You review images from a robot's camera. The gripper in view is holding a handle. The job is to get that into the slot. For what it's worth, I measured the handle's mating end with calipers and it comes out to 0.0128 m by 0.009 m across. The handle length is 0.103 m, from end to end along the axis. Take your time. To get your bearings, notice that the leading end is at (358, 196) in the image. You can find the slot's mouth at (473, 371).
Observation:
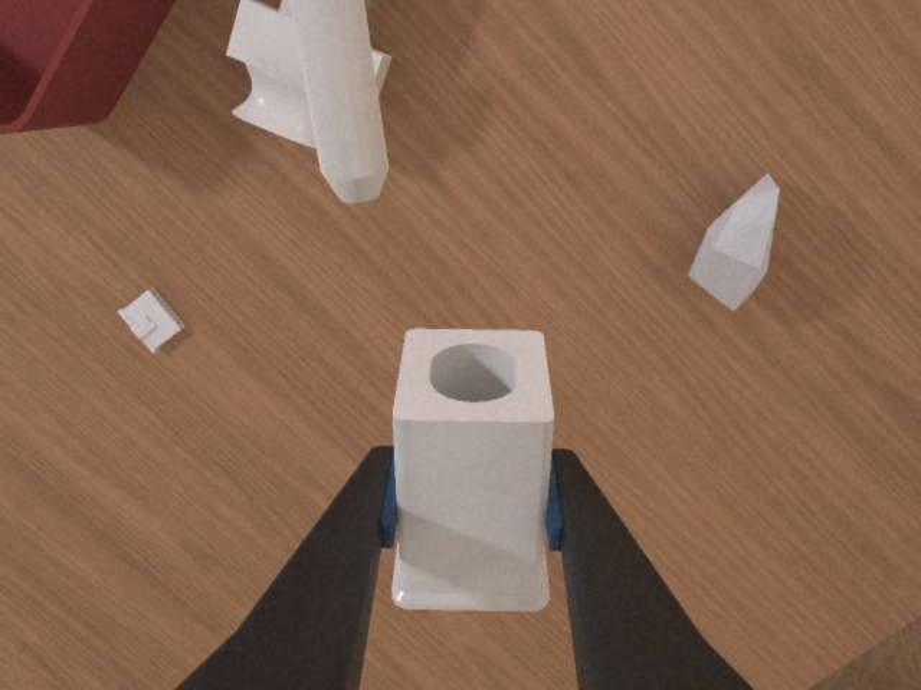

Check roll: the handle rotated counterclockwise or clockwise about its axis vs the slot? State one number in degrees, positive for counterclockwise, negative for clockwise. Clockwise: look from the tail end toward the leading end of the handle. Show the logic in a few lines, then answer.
Across its leading end, its midline runs from (340, 199) to (376, 192)
Matched to the slot, that would run from (340, 197) to (377, 194)
So it's rolled about 20° counterclockwise
So: 20
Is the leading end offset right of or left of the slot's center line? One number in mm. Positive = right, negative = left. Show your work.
Leading end at (358, 196), slot at (473, 371)
Gap along the axis ≈ 30.0 mm
Pushed straight in, it lands at (369, 371)
Its miss has a component of 104.6 px left
Scale that way ≈ 6.12 px/mm
Offset = 104.6 / 6.12 = 17.1 mm
So: -17.1
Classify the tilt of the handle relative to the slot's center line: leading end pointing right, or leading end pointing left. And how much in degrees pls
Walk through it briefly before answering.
Leading end at (358, 196)
20 mm back along its center line: (334, 50)
If it were straight, that would be at (350, 51)
The difference has a component of 16.5 px left
At about 7.54 px/mm, that's 16.5 / 7.54 = 2.2 mm
Its tail end leans asin(2.2 / 20) = 6° that way, so its leading end points right
So: right, 6°
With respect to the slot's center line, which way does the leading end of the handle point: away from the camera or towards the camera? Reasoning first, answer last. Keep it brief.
If it were straight, the handle would be seen about 70° from end-on
It's seen about 76° from end-on
Its tail end leans 76 - 70 = 6° away from the camera, so its leading end points towards the camera
So: towards
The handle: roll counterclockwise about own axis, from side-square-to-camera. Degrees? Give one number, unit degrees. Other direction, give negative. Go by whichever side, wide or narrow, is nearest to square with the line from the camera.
10
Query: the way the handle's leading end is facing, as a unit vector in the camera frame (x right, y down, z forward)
[0.11, 0.90, 0.42]
